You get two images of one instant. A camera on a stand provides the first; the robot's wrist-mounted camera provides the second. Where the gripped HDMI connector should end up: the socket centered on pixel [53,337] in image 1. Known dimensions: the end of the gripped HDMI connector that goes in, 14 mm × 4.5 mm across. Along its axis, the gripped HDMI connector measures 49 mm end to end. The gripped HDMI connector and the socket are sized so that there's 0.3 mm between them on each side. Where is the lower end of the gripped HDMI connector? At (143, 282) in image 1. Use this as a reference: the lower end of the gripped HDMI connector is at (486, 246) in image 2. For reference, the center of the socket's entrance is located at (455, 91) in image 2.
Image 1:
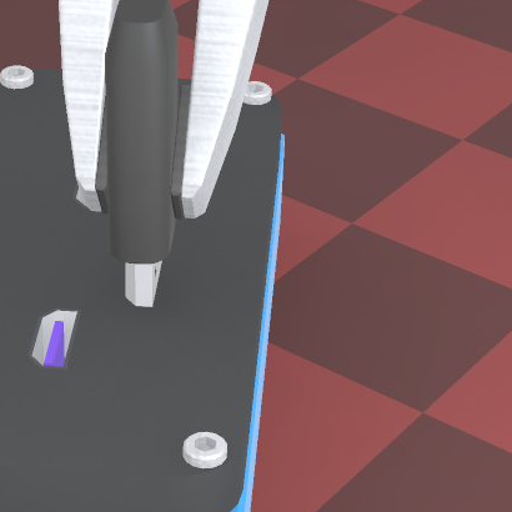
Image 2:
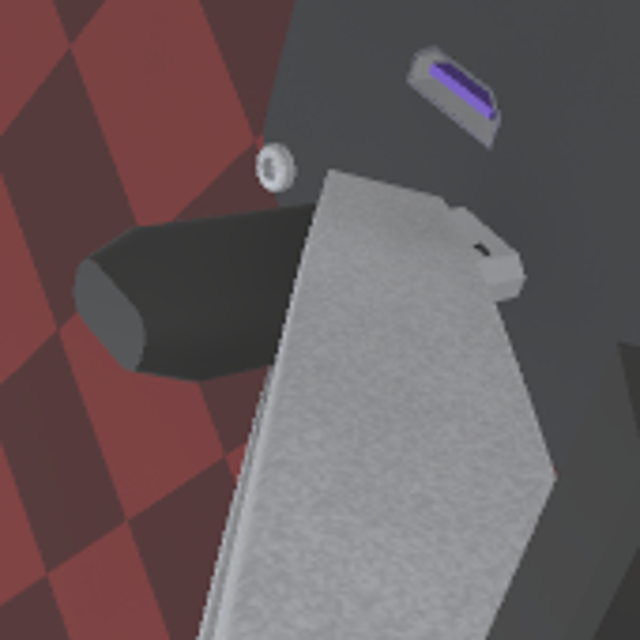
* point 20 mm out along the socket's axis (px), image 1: (50, 228)
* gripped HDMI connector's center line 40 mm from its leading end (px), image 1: (142, 59)
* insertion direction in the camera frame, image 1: [-0.04, 0.82, 0.57]
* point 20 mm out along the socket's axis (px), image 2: (320, 103)
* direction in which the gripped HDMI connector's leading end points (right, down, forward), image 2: [0.71, -0.15, 0.69]
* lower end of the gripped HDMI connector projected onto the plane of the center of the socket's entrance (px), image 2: (498, 243)
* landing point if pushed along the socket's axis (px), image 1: (143, 292)
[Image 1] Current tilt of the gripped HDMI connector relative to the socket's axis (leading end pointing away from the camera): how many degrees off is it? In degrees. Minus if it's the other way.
0
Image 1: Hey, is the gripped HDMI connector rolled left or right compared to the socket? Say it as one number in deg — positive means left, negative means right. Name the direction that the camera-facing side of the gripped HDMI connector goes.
0
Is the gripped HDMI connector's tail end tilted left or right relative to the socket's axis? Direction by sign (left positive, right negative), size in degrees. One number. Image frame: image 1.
+1
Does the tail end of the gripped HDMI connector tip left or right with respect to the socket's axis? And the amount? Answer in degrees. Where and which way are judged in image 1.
left, 1 deg
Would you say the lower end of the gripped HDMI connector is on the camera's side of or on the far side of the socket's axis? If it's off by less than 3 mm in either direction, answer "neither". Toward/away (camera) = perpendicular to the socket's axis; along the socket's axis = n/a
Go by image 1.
far side
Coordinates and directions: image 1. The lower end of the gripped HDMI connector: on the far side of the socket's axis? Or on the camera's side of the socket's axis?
far side
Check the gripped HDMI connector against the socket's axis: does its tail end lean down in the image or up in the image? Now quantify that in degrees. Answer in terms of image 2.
up, 1 deg
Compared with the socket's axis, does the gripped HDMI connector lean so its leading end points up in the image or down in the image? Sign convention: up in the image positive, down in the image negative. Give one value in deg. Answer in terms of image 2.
-1
